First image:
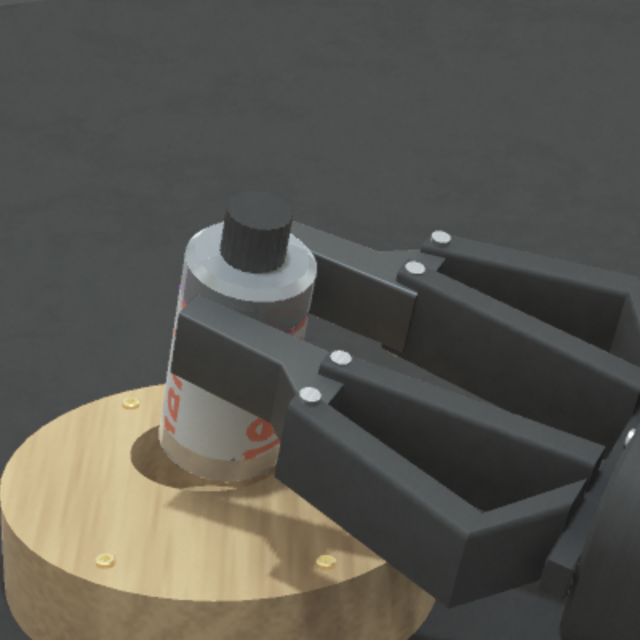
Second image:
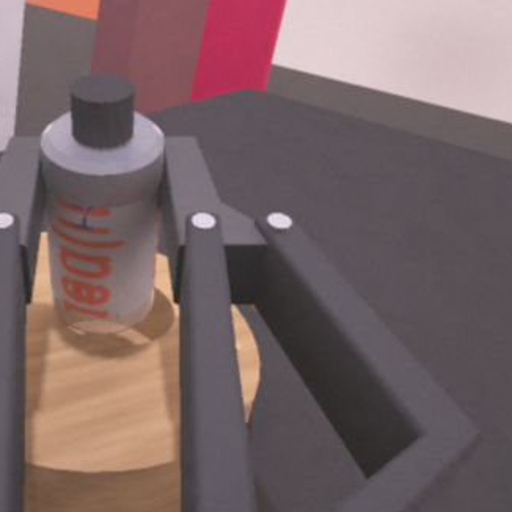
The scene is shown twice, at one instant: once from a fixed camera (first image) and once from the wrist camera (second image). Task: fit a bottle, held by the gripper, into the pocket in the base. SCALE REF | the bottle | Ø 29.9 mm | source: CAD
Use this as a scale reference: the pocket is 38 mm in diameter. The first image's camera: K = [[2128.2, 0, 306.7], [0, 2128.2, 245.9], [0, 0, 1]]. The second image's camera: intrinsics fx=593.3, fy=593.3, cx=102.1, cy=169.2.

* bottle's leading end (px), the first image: x=220, y=445
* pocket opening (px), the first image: x=207, y=452
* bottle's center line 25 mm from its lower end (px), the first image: x=233, y=364
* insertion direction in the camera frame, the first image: [-0.01, 0.92, 0.40]
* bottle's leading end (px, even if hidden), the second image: x=102, y=298
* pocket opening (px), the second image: x=113, y=304
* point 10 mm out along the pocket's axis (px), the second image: x=118, y=277
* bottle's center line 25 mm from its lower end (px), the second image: x=102, y=234
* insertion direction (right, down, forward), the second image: [-0.13, 0.92, 0.37]
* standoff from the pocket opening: 5.4 mm
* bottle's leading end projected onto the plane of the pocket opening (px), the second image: x=100, y=314
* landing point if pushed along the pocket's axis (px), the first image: x=220, y=465
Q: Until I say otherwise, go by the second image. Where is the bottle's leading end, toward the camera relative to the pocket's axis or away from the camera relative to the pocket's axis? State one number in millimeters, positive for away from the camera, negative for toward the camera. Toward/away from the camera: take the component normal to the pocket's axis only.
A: -6.1
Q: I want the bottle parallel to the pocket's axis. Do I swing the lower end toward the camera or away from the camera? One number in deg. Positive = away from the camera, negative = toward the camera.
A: -14
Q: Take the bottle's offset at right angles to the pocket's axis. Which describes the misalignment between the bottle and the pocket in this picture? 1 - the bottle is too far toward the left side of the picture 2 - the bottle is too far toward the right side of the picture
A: 1
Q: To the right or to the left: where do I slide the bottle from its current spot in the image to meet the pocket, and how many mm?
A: To the right, 3.6 mm
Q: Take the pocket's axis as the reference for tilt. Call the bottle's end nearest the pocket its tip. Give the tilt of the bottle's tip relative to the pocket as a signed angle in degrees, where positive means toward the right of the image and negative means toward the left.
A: +6°
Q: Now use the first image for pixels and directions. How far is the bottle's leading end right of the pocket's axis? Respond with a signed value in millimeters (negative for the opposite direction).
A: 2.9
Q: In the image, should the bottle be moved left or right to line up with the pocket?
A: Left
